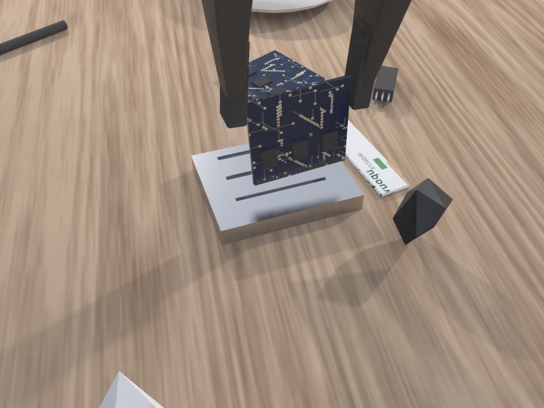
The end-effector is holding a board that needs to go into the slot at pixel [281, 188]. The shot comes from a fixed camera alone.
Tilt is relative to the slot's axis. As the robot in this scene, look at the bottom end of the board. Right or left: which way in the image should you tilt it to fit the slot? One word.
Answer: left

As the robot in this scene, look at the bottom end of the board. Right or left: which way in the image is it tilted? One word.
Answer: right

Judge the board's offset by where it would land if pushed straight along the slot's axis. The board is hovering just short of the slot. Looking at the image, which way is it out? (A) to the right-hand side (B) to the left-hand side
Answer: A

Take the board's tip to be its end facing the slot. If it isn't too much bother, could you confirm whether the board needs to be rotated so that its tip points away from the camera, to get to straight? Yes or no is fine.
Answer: No
